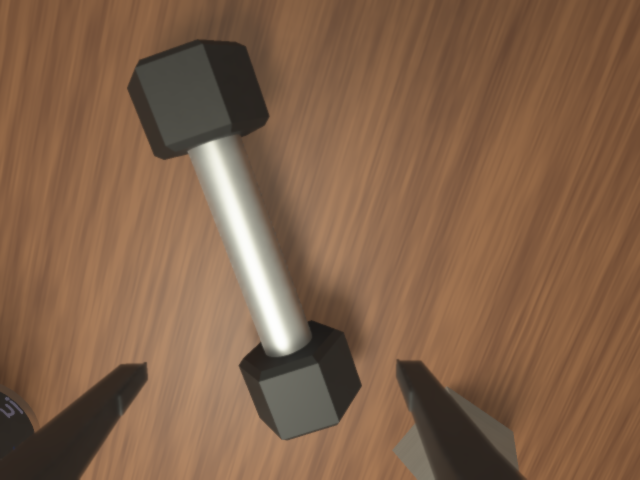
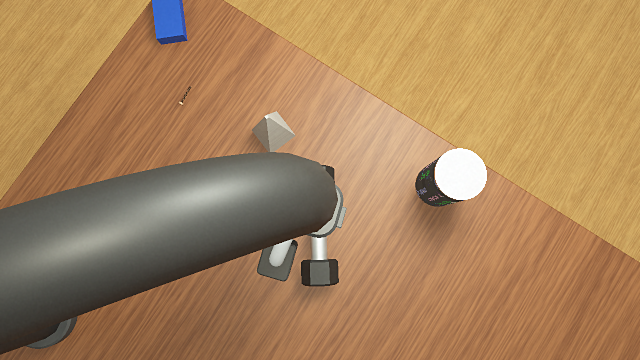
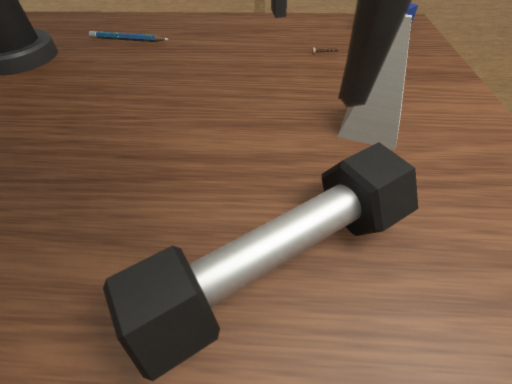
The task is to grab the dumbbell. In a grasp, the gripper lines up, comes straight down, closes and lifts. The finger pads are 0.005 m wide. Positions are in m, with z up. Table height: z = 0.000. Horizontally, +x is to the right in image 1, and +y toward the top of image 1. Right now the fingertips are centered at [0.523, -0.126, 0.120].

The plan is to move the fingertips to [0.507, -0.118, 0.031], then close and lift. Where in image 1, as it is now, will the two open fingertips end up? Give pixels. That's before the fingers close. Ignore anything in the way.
[181, 255] and [323, 254]

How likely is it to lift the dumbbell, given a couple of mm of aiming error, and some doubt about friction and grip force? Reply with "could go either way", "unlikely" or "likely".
unlikely

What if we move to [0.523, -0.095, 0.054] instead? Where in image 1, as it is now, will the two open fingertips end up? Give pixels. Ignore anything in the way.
[203, 211] and [366, 210]

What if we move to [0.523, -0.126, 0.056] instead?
[205, 291] and [365, 290]

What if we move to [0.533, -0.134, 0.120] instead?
[189, 399] and [433, 395]

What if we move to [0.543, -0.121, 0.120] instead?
[227, 351] and [476, 348]

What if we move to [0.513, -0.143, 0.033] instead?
[197, 311] and [337, 310]

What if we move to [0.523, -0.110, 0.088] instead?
[179, 273] and [378, 271]
